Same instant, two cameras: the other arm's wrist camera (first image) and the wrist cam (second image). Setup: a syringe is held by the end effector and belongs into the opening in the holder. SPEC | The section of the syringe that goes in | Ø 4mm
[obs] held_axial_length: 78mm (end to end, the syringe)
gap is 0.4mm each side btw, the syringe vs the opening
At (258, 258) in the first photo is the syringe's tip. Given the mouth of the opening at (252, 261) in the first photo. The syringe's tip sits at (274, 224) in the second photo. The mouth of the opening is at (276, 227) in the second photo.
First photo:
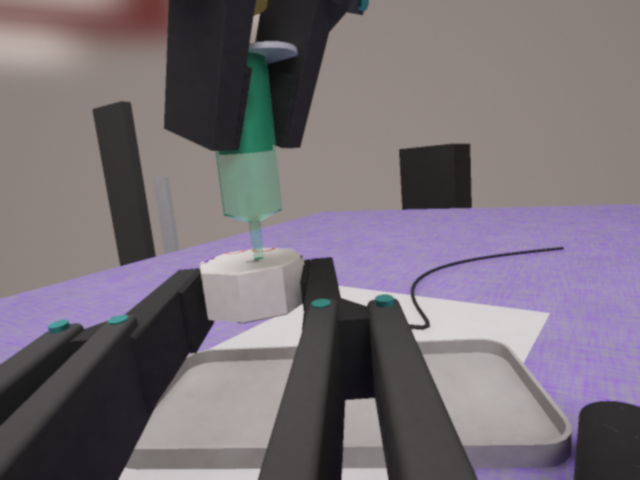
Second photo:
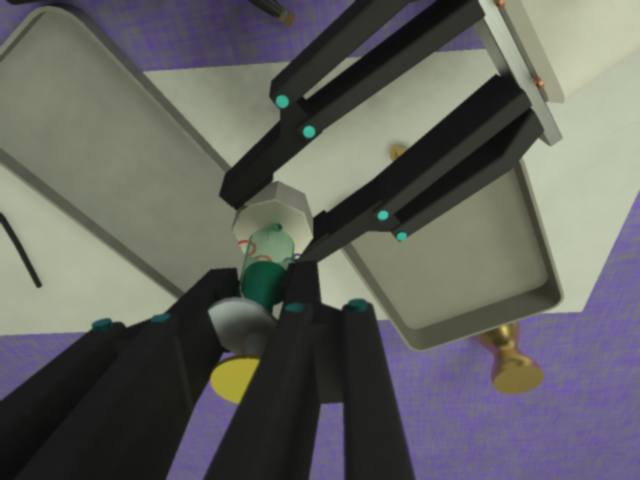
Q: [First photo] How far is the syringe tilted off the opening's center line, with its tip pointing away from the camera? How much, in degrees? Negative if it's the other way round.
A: 0

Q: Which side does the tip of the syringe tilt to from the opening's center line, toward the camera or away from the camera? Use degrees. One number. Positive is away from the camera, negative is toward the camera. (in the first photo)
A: 0

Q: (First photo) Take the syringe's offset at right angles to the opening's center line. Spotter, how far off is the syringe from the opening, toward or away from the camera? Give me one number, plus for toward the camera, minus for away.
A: +1 mm

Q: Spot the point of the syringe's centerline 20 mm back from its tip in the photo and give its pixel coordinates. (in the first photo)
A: (251, 197)

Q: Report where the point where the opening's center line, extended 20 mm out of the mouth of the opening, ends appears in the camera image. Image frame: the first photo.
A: (245, 201)

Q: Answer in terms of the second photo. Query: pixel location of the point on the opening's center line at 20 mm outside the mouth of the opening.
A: (273, 256)

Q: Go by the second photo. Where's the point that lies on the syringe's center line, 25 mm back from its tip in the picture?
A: (268, 262)

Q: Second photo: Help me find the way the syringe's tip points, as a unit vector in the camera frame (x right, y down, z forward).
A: [0.00, -0.60, 0.80]

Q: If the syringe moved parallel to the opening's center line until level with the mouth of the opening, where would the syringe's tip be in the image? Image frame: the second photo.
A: (274, 223)

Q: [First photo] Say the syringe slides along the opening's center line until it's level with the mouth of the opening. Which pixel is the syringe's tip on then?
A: (259, 261)
